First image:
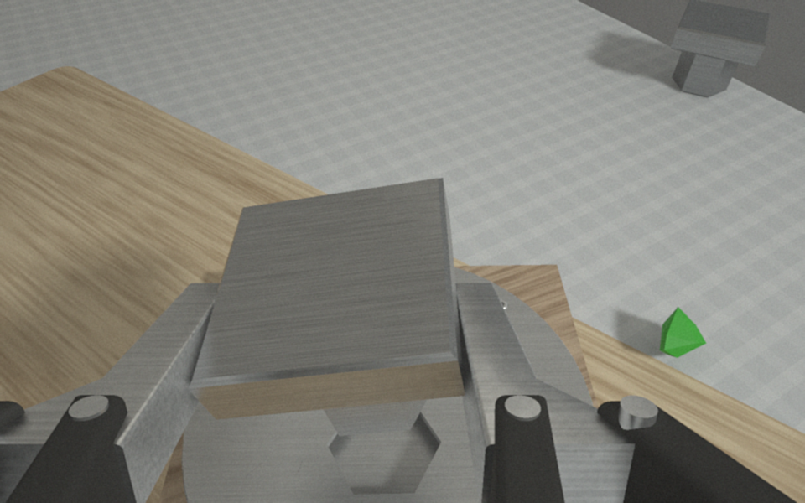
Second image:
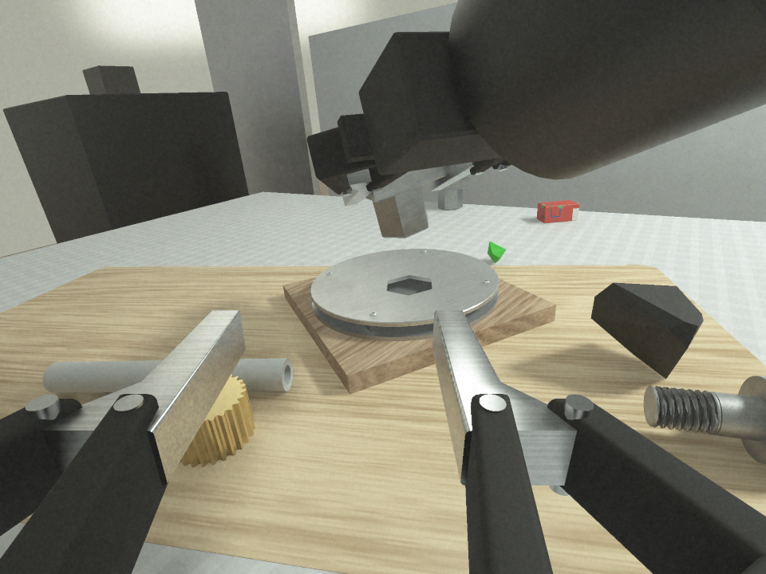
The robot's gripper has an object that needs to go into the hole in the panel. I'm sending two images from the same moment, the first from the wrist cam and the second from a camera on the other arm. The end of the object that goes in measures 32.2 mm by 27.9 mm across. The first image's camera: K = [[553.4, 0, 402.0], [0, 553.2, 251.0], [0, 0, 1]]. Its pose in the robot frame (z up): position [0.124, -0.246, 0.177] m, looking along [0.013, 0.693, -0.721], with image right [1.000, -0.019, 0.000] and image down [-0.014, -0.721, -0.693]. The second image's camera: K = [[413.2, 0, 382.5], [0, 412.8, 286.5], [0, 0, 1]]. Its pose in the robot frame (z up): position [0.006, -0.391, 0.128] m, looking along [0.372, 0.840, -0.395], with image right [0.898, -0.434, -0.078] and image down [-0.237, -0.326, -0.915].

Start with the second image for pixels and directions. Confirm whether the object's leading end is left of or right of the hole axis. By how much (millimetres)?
0 mm
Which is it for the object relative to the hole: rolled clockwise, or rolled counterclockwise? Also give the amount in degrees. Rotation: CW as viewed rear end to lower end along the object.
Clockwise, 1°
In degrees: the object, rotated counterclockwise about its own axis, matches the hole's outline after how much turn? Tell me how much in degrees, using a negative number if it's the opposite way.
1
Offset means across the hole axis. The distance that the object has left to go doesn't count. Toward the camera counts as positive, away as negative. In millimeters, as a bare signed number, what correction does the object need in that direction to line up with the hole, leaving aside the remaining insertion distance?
-2
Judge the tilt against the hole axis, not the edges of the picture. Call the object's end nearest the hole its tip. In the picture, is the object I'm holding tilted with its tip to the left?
No
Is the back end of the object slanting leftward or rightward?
It slants leftward.
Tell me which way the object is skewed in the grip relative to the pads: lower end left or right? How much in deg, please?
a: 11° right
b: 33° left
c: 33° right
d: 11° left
a
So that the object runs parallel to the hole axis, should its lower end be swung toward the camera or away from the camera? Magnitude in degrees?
Toward, 5°
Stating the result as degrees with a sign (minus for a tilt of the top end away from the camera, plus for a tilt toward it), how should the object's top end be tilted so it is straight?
-5°
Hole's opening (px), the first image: [384, 443]
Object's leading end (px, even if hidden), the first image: [377, 380]
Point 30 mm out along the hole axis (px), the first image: [381, 390]
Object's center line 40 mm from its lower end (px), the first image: [330, 271]
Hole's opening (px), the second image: [409, 284]
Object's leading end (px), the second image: [406, 228]
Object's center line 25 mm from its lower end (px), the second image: [396, 189]
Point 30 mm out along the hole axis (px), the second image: [406, 239]
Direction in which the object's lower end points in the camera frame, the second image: [0.25, 0.86, 0.46]
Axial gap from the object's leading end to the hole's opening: 37 mm
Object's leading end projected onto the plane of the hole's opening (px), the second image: [409, 285]
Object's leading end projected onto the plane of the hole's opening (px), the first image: [381, 448]
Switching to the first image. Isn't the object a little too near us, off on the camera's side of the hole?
Yes
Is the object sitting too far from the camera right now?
No
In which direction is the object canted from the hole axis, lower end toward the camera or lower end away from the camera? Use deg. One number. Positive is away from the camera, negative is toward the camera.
-1
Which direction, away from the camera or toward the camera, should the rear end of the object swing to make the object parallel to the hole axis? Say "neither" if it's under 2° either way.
neither
